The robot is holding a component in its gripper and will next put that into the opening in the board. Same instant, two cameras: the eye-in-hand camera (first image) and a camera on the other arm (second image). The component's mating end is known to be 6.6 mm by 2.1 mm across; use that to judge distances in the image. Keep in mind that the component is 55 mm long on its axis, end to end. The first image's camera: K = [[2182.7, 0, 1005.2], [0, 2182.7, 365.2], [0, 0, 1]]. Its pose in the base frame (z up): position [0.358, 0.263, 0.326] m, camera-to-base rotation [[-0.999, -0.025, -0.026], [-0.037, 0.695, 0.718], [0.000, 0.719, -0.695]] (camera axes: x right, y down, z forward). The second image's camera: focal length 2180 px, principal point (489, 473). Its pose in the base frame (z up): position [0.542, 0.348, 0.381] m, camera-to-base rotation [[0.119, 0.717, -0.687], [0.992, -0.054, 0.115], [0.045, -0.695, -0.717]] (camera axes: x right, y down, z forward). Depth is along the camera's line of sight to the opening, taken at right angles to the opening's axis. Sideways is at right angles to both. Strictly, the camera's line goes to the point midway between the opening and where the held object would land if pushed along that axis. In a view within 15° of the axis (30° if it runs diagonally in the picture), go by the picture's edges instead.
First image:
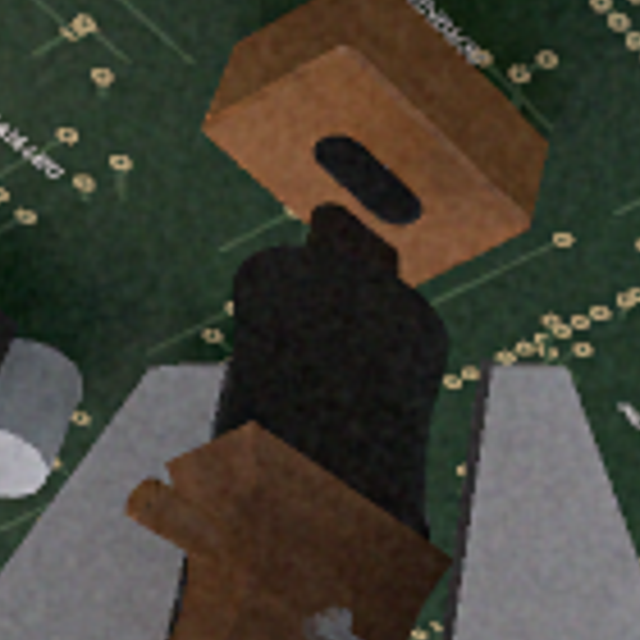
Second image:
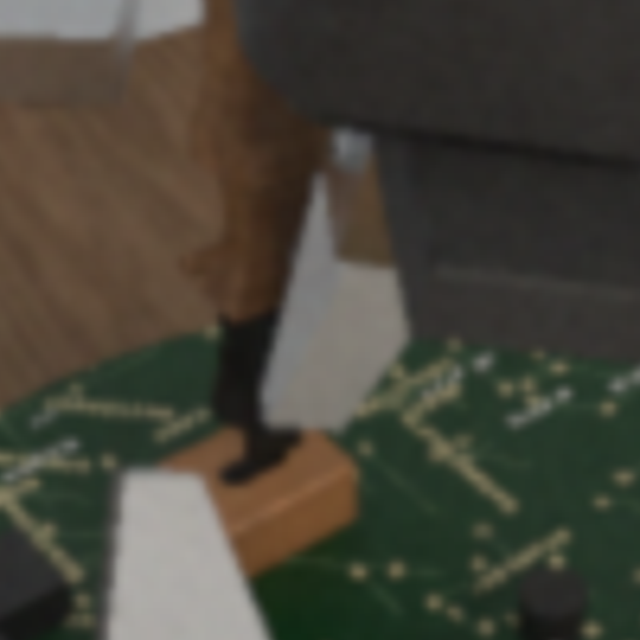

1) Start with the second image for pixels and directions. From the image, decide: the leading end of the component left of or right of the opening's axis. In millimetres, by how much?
right, 2 mm

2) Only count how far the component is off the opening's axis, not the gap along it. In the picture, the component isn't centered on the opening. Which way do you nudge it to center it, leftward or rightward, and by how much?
Leftward, 2 mm

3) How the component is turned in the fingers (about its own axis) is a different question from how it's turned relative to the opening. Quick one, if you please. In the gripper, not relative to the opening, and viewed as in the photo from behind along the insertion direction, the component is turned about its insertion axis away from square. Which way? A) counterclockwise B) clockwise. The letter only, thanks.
A

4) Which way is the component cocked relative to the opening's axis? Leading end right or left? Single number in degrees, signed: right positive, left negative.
-4.6

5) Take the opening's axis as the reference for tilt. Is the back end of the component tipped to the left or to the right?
right

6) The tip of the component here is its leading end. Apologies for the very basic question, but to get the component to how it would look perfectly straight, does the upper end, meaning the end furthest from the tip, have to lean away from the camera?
No

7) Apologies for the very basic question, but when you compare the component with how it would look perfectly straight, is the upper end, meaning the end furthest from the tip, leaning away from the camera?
Yes
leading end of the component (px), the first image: (356, 234)
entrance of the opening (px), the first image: (368, 181)
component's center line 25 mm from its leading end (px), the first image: (304, 587)
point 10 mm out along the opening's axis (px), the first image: (332, 298)
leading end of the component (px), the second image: (273, 449)
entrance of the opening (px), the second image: (253, 465)
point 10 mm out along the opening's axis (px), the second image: (250, 391)
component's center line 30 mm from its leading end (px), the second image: (291, 189)
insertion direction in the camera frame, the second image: [-0.05, 0.70, 0.72]
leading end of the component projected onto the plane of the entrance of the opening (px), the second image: (274, 467)
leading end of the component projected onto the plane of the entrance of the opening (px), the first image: (365, 205)

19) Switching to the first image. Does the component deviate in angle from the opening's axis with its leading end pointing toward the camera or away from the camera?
toward

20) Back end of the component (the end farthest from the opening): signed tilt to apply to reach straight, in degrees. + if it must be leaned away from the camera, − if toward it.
-2.6°

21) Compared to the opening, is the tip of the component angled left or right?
Left.
